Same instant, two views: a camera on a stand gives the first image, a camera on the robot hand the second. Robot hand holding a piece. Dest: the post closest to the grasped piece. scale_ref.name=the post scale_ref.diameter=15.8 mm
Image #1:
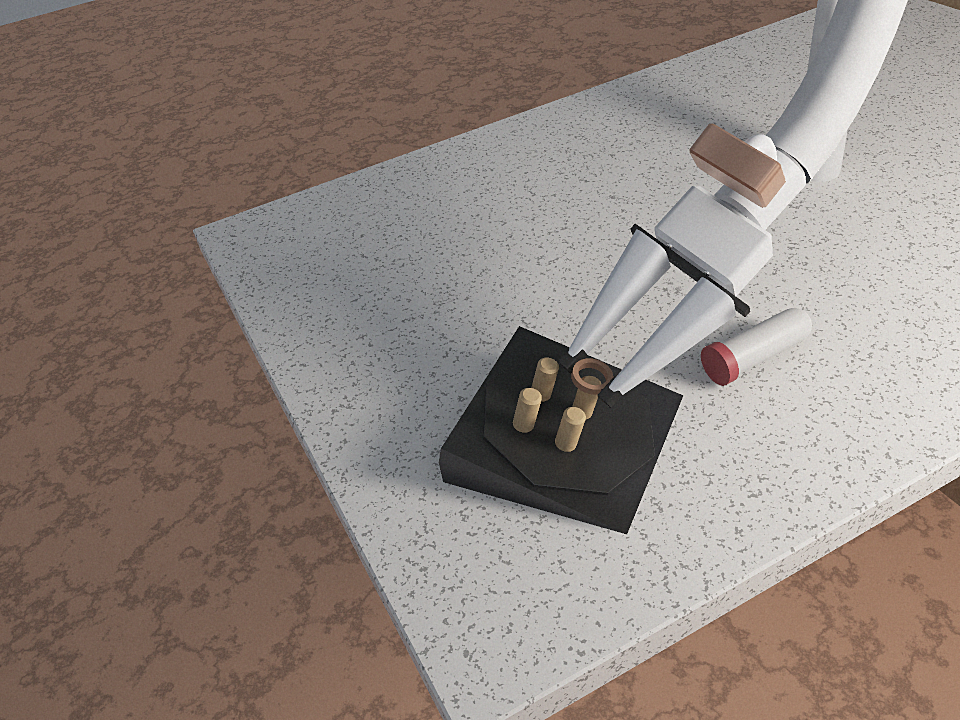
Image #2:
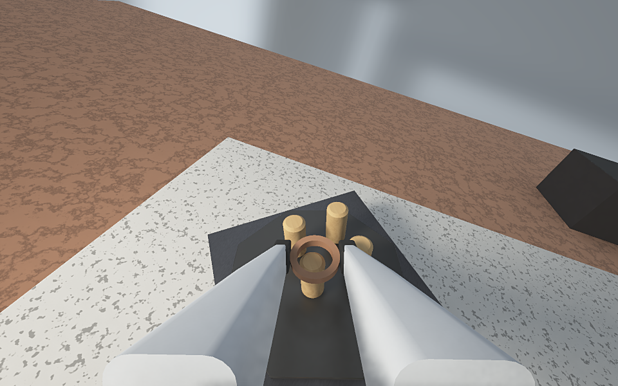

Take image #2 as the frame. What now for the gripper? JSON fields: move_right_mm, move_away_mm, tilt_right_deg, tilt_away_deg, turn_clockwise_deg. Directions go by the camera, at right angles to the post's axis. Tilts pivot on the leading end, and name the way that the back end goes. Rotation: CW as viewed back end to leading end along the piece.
{"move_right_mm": -1.5, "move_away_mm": 0.7, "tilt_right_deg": 0, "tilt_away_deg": 0, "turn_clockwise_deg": 0}

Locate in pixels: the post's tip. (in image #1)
(591, 382)

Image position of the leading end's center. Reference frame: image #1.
(591, 379)

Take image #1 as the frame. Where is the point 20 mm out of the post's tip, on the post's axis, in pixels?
(597, 363)

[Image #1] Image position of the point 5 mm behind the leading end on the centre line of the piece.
(592, 374)

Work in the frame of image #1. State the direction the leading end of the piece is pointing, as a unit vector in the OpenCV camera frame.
[-0.13, 0.67, 0.73]

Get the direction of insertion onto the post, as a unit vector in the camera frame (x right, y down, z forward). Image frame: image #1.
[-0.13, 0.67, 0.73]

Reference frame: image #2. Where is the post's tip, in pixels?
(312, 261)

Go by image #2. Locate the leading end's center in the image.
(314, 260)

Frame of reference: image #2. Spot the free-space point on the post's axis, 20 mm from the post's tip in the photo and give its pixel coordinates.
(312, 242)

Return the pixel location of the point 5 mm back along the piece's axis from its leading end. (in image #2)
(314, 256)

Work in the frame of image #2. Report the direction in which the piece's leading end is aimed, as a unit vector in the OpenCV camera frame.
[0.02, 0.71, 0.70]

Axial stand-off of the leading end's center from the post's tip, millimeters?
1.6 mm

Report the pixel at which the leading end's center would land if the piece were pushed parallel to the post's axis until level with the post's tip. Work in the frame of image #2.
(314, 262)

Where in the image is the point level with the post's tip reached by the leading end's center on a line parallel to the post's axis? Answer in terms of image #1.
(590, 380)
